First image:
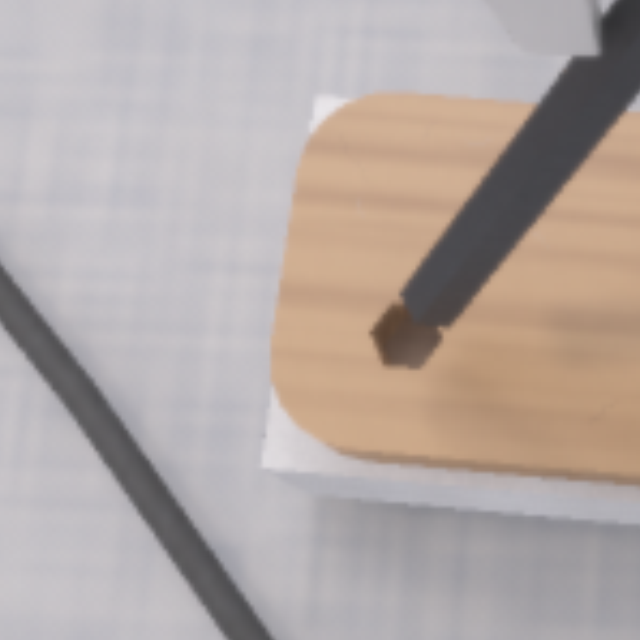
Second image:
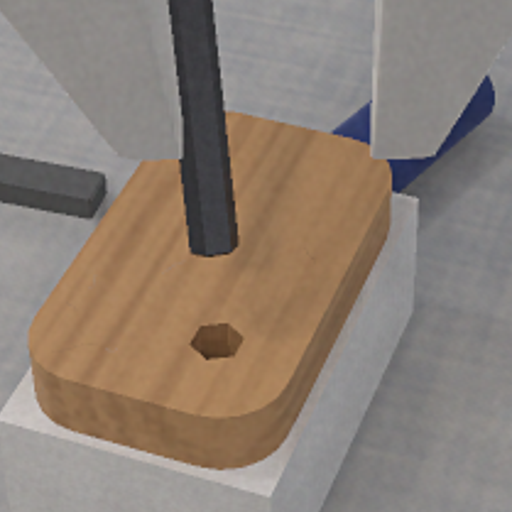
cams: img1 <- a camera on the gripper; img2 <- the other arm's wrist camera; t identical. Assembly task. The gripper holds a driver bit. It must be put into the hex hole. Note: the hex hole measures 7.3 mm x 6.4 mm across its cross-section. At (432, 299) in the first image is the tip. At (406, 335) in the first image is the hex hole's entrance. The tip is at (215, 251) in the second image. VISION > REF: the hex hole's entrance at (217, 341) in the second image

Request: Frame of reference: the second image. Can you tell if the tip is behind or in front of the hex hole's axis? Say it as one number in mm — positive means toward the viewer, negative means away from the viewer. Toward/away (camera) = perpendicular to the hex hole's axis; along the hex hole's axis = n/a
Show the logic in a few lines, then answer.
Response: The second image: tip at (215, 251), hex hole at (217, 341)
The first image: tip at (432, 299), hex hole at (406, 335)
Let g be the gap along the axis, d the offset away from the second image's camera, and s the offset to the right in the second image
s ≈ 0.2 mm
In the second image it looks 11.5 mm out along the axis: 0.71 g + 0.71 d = 11.5
In the first image it looks 3.9 mm across the axis (right is positive): 0.91 d - 0.41 s = 3.9
Solving: g = 11.8 mm, d = 4.4 mm
=> -4.4
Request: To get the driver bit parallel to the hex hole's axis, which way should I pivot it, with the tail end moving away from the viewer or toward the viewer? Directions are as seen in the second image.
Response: Toward
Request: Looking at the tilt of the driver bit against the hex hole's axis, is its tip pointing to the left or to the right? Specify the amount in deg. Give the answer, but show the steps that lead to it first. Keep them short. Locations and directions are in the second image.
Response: Tip at (215, 251)
20 mm back along its center line: (197, 99)
If it were straight, that would be at (209, 130)
The difference has a component of 10.7 px to the left
At about 8.05 px/mm, that's 10.7 / 8.05 = 1.3 mm
Its tail end leans asin(1.3 / 20) = 4° that way, so its tip points to the right
=> Right, 4°
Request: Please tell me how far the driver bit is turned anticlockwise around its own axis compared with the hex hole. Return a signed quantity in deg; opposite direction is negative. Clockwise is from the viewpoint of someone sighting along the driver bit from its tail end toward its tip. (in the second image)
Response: +6
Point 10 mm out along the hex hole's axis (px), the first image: (389, 316)
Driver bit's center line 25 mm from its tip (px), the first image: (520, 185)
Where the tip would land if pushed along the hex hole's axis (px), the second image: (217, 317)
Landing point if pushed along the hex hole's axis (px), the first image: (450, 323)
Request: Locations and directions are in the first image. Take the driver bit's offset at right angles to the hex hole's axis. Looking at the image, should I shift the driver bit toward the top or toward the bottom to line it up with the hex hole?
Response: Shift it toward the bottom of the image.
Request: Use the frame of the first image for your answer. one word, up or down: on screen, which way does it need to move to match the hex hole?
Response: down
